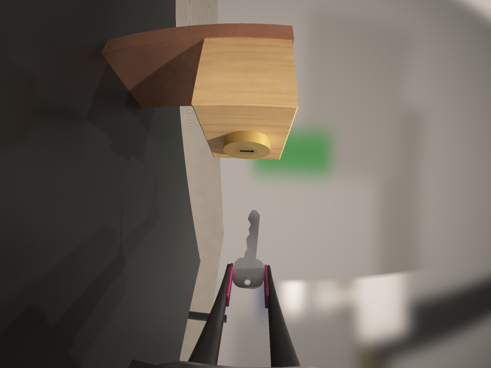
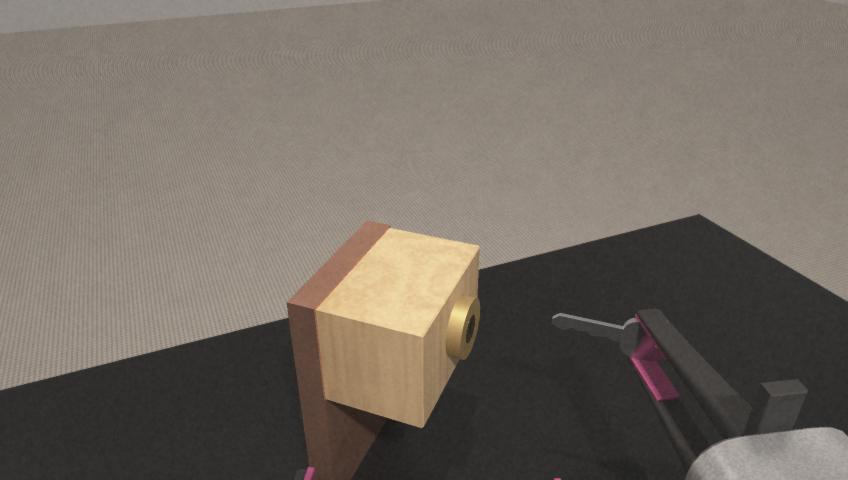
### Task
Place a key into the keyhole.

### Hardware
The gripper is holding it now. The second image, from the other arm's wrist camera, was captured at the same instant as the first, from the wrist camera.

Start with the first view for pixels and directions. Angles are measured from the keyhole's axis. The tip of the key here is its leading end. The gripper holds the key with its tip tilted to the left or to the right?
The tip is tilted to the right.
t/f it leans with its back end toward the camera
false
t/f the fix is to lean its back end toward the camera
true
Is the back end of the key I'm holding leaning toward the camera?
No.
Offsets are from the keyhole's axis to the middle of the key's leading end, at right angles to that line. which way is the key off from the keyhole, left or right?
right
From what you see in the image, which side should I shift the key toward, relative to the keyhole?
The left
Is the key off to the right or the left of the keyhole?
It's off to the right.
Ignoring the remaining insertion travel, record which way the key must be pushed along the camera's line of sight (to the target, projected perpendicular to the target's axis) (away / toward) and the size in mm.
Toward, 13.1 mm
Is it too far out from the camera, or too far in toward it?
Too far out from the camera, 13.1 mm.
